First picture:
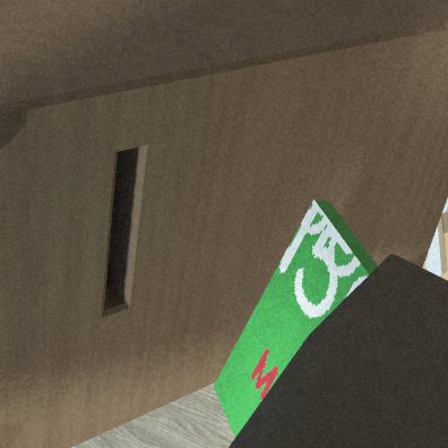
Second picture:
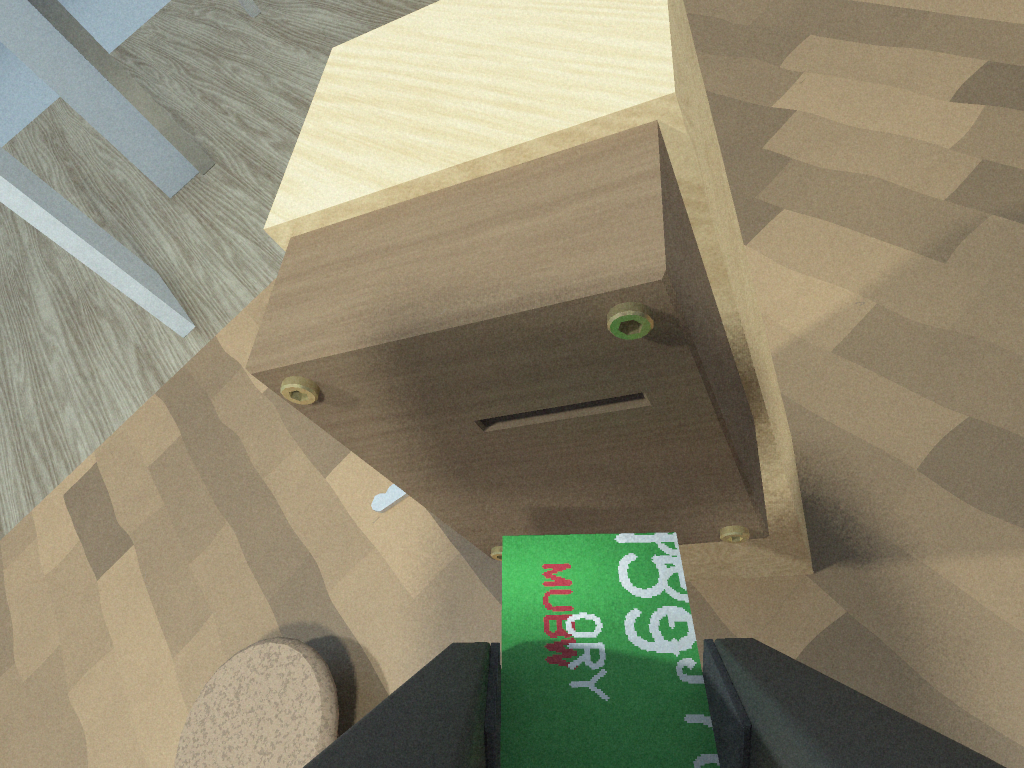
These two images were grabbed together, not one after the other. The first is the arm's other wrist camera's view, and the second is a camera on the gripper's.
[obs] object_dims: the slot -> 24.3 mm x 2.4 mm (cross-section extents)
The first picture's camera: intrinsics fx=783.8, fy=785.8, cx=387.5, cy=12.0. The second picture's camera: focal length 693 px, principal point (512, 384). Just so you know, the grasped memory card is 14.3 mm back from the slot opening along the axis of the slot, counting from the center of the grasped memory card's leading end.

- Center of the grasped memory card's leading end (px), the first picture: (270, 294)
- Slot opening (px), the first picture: (122, 236)
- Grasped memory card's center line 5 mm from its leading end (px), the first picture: (288, 327)
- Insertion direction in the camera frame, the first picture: [-0.58, -0.51, 0.64]
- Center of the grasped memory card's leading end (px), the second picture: (588, 537)
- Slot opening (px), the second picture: (559, 413)
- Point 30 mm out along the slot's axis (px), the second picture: (548, 634)
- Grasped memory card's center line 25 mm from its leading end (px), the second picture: (605, 728)
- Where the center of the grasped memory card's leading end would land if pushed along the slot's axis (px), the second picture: (590, 446)
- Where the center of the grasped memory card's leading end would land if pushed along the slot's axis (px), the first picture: (211, 204)
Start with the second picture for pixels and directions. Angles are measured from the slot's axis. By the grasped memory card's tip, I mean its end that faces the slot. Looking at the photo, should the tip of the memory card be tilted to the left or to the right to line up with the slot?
To the right.
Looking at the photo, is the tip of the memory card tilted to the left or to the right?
To the left.
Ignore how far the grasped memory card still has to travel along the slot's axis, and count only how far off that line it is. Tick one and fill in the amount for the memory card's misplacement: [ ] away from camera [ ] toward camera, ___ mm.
Away from camera, 10 mm
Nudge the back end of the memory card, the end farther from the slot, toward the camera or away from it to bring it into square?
Away from it
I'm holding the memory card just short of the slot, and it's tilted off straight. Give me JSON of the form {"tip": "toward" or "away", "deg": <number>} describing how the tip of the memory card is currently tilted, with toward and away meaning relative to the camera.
{"tip": "away", "deg": 10}
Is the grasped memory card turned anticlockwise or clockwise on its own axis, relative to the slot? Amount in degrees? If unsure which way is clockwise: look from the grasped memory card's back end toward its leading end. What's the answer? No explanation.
Clockwise, 22°
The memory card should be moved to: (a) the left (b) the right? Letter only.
a
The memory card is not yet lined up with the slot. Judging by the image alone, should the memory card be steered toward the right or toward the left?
Toward the left
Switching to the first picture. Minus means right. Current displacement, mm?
-10 mm
